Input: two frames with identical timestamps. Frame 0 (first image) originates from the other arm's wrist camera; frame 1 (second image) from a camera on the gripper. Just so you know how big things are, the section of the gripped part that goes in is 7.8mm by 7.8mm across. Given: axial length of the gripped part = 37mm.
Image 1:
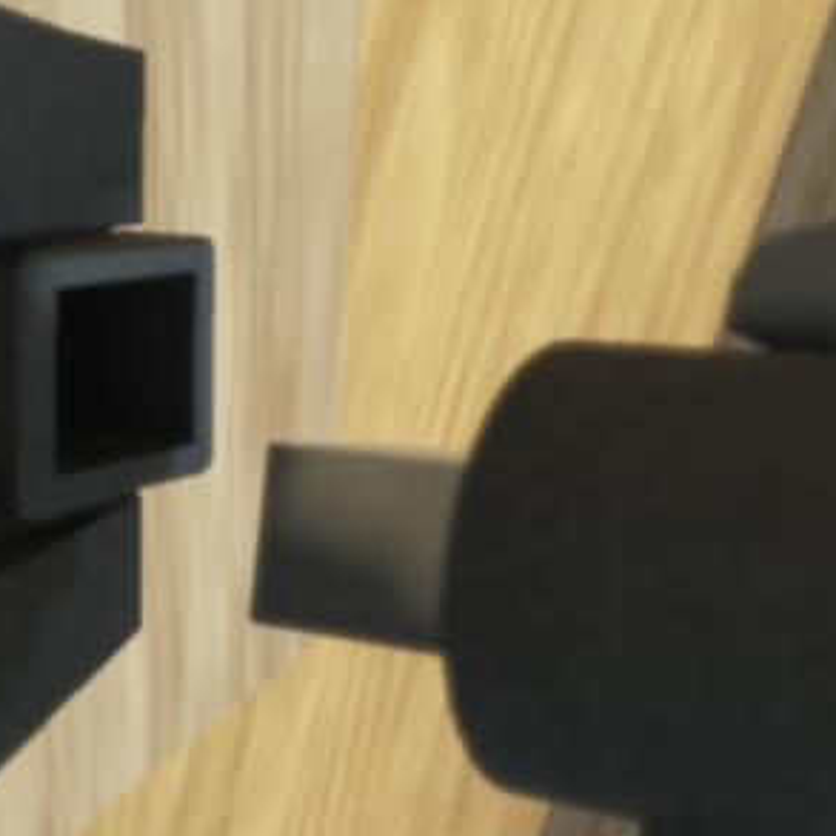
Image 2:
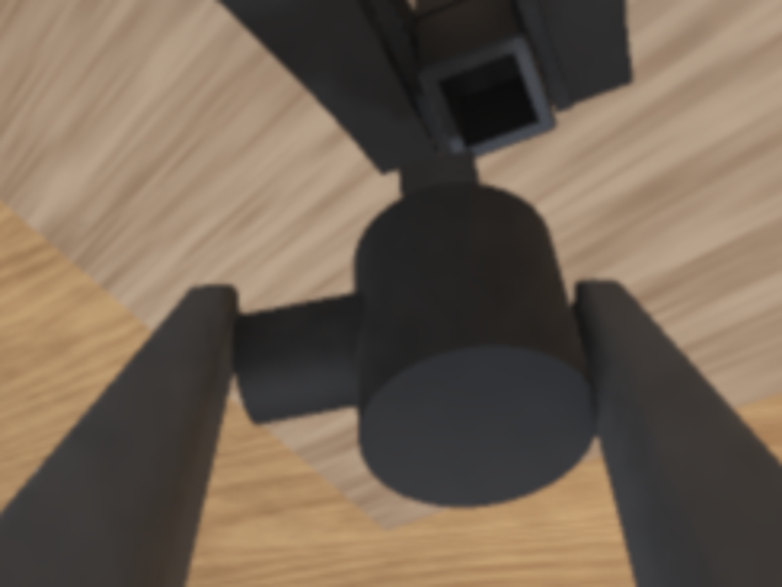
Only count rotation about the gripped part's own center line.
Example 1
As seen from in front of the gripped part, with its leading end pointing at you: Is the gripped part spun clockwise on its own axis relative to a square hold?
Yes
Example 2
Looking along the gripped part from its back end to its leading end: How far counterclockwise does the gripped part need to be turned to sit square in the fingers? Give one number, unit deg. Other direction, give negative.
-11
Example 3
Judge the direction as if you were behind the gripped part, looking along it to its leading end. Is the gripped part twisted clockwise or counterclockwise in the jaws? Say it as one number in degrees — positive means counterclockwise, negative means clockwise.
11
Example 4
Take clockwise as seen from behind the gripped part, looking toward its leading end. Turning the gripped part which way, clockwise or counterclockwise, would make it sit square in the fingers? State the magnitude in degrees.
11° clockwise
